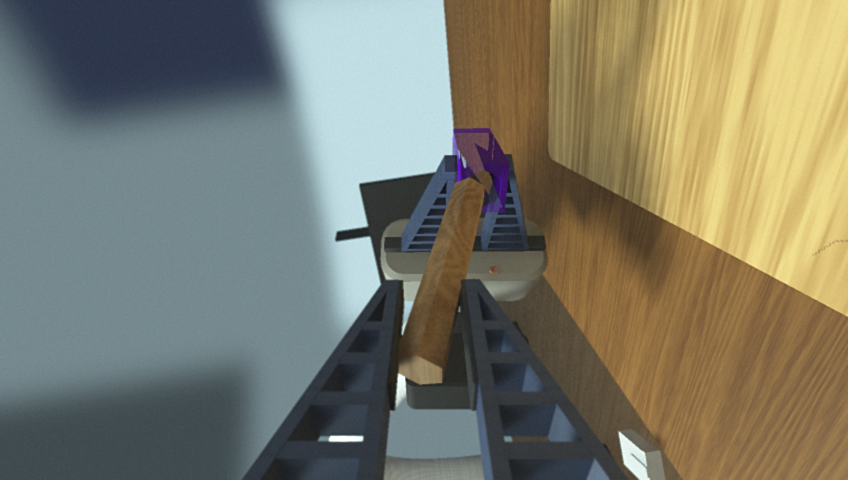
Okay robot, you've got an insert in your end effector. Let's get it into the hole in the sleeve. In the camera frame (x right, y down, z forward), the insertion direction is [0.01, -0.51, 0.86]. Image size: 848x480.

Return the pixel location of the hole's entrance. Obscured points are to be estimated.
[483, 188]
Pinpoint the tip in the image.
[469, 191]
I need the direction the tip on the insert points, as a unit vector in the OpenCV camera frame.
[0.25, -0.65, 0.72]
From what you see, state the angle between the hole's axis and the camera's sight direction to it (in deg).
24°
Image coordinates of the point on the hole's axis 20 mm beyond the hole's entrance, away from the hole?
[491, 212]
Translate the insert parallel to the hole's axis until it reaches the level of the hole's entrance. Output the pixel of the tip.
[468, 188]
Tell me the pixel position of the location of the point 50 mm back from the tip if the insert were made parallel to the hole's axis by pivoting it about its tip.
[487, 269]
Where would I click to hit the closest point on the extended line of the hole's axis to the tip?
[484, 192]
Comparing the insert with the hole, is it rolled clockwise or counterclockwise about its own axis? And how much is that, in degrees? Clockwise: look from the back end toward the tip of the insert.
0°
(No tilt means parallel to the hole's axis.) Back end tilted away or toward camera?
away
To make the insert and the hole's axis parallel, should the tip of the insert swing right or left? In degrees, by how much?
left, 16°
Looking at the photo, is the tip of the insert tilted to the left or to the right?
To the right.
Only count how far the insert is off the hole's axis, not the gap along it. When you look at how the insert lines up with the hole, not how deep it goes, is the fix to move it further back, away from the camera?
Yes
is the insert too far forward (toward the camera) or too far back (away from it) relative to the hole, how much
too far forward, 2.0 mm
